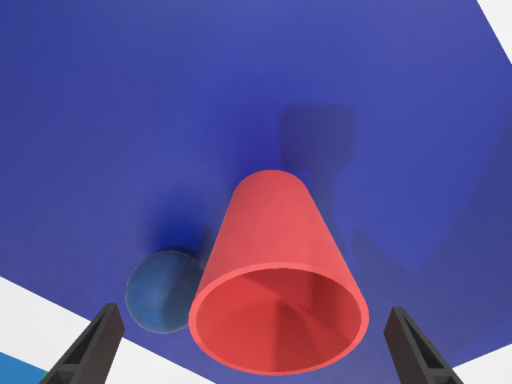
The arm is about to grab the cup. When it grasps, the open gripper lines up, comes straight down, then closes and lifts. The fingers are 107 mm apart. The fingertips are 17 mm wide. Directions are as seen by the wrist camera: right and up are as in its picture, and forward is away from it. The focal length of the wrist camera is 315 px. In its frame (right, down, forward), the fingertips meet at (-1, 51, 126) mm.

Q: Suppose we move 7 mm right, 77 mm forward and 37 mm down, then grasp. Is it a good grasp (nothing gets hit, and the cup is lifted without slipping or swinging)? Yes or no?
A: No

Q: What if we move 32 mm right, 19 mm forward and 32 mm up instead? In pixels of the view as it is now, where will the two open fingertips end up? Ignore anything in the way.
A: (208, 230) and (441, 233)

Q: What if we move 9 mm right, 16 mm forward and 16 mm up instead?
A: (155, 267) and (393, 270)
